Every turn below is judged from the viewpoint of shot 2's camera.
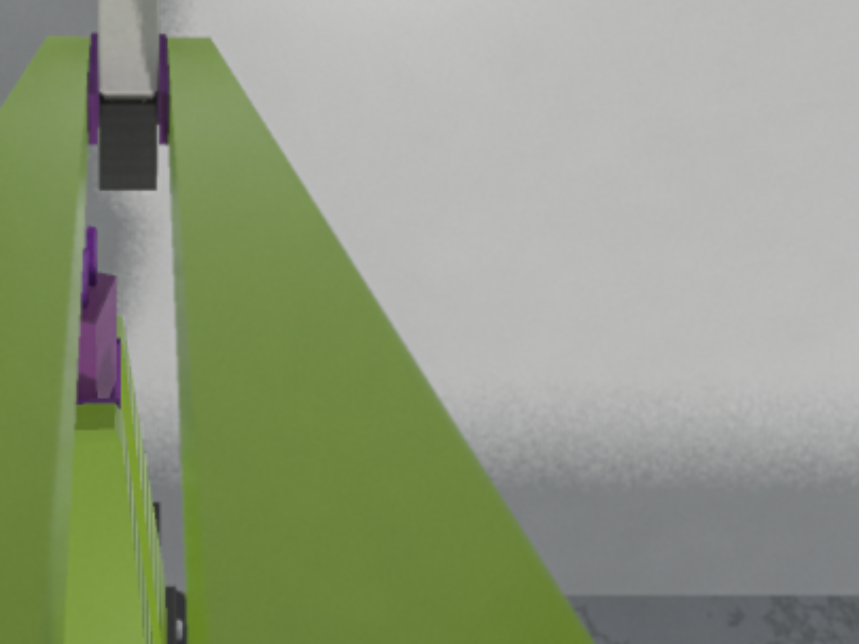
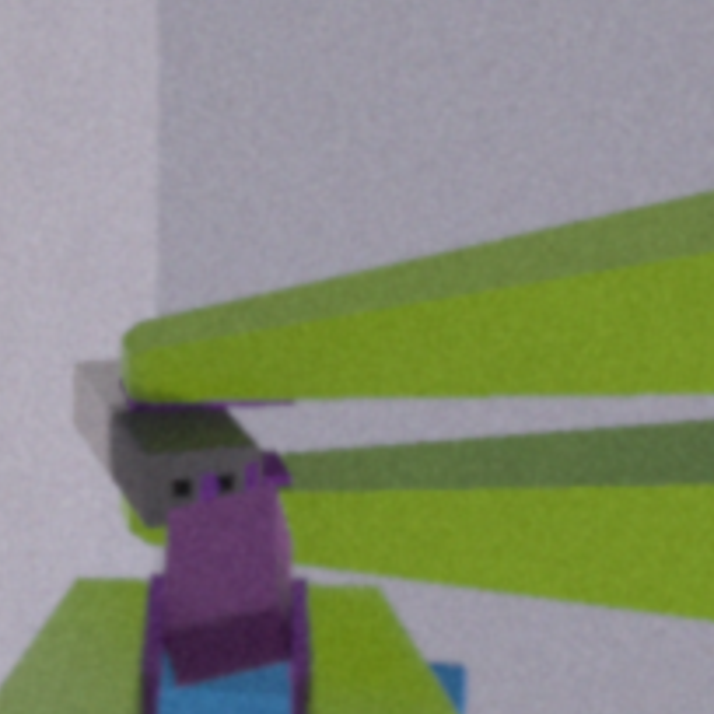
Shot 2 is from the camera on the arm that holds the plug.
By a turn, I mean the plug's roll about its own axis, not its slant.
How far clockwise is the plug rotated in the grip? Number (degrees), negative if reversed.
-17
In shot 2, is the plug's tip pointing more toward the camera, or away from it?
Away
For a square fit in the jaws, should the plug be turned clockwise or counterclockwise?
Clockwise
